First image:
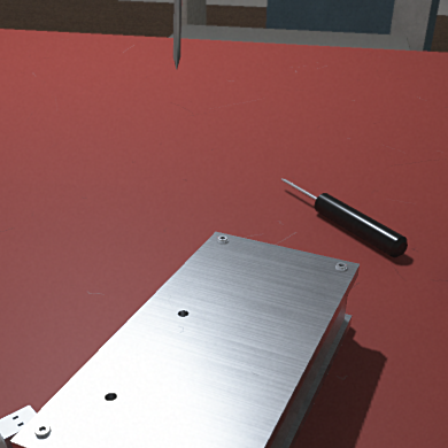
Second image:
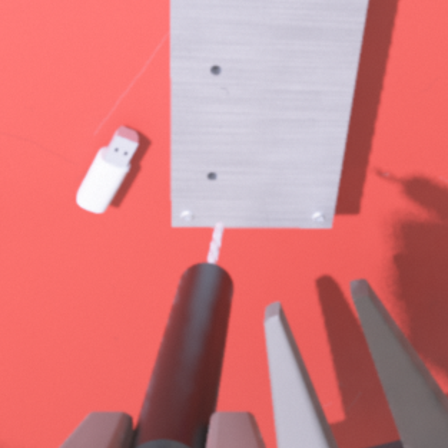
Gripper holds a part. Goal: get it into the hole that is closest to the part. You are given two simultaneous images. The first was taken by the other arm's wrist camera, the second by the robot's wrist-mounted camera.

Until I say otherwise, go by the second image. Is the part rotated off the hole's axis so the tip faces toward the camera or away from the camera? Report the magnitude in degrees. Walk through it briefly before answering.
Tip at [220, 221]
50 mm back along its center line: [197, 325]
If it were straight, that would be at [226, 401]
The difference has a component of 62.2 px toward the camera
At about 3.58 px/mm, that's 62.2 / 3.58 = 17.4 mm
Its rear end leans asin(17.4 / 50) = 20° that way, so its tip points away from the camera
Answer: Away, 20°
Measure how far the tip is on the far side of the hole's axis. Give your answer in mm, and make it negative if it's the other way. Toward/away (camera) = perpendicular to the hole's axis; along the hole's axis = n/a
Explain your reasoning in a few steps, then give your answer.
The second image: tip at [220, 221], hole at [216, 70]
The first image: tip at [176, 69], hole at [183, 313]
Let g be the gap along the axis, d the offset away from the second image's camera, and s the offset to the right in the second image
s ≈ 0.1 mm
In the second image it looks 34.9 mm out along the axis: 0.51 g + 0.86 d = 34.9
In the first image it looks 61.2 mm out along the axis: 0.81 g - 0.53 d - 0.26 s = 61.2
Solving: g = 73.6 mm, d = -3.1 mm
Answer: -3.1
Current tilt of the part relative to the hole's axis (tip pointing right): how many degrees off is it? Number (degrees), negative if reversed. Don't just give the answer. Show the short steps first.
Tip at [220, 221]
50 mm back along its center line: [197, 325]
If it were straight, that would be at [226, 401]
The difference has a component of 25.3 px left
At about 5.61 px/mm, that's 25.3 / 5.61 = 4.5 mm
Its rear end leans asin(4.5 / 50) = 5° that way, so its tip points right
Answer: 5
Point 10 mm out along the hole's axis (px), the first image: [181, 287]
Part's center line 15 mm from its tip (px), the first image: [177, 3]
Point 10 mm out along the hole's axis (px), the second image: [216, 87]
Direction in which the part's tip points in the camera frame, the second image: [0.00, -0.32, 0.95]
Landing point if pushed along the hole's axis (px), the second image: [216, 61]
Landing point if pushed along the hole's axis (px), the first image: [187, 308]
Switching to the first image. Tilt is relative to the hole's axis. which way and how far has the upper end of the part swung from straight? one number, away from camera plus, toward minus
+21°
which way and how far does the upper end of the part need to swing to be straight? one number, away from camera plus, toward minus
-21°
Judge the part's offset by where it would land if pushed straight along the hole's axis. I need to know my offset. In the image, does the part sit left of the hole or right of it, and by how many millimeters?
Right of it, 1.5 mm
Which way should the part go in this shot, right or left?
It should go left.
